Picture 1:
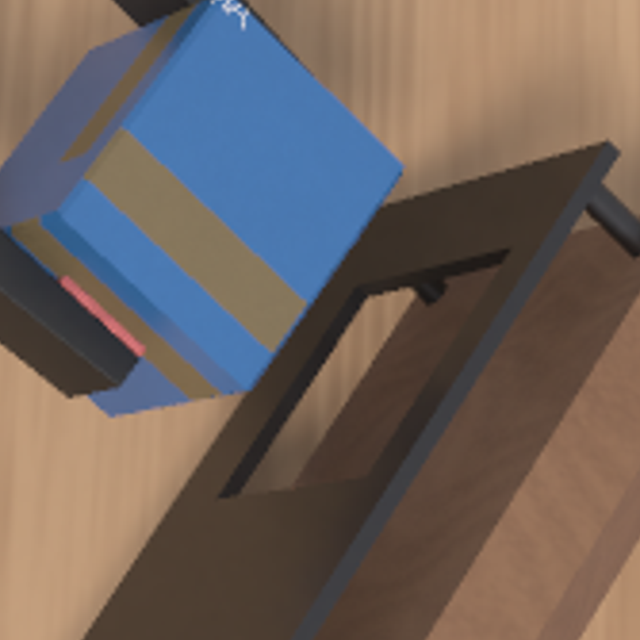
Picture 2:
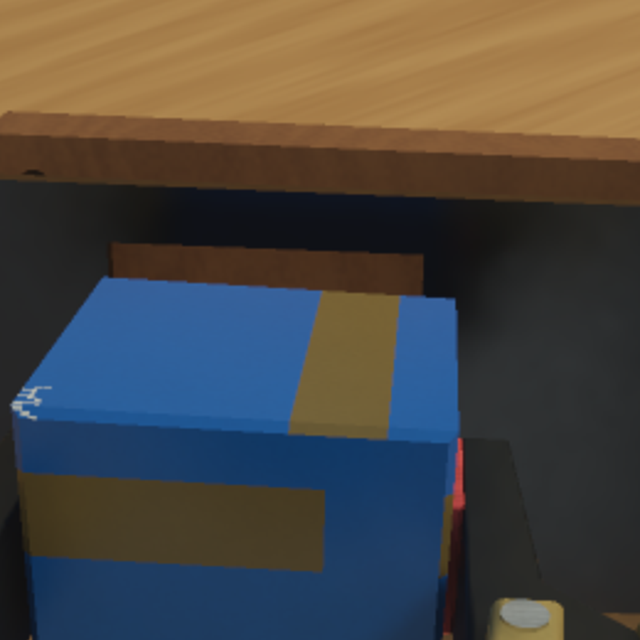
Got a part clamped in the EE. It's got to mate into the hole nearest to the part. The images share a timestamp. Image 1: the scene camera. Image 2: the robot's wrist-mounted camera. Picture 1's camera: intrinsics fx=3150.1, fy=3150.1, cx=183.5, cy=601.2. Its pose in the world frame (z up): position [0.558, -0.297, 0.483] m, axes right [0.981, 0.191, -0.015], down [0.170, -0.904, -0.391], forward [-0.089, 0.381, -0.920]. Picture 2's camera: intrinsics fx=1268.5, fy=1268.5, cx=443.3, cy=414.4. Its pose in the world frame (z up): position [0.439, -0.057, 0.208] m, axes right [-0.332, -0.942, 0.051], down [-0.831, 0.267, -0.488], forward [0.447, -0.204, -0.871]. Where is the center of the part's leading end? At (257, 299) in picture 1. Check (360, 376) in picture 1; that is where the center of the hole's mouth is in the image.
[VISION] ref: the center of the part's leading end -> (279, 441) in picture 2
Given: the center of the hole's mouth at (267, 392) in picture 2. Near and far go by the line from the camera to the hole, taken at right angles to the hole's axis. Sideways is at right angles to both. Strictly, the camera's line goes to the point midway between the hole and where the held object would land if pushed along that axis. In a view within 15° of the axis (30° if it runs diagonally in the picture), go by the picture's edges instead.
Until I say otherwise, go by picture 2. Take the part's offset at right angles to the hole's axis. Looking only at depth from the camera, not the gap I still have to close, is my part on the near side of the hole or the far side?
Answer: It's on the near side.
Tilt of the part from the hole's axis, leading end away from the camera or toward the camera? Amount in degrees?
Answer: Toward, 0.7°
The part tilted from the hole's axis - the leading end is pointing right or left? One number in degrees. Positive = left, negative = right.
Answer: -1.0
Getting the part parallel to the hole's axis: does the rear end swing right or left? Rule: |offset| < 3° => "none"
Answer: none
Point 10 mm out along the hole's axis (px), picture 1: (316, 335)
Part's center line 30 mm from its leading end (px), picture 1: (118, 166)
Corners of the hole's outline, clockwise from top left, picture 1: (355, 286), (513, 246), (365, 476), (215, 499)
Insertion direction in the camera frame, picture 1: [0.71, 0.61, 0.36]
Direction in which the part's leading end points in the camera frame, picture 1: [0.70, 0.63, 0.35]
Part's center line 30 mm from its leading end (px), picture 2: (247, 563)
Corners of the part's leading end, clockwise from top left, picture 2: (112, 282), (447, 303), (427, 583), (126, 566)
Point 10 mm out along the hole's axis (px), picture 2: (260, 421)
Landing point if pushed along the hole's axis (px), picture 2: (294, 373)
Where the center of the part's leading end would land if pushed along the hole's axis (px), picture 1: (359, 393)
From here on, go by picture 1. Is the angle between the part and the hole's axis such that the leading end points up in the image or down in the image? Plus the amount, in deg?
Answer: Down, 0.8°
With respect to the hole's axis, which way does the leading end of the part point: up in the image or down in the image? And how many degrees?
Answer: Down, 0.8°
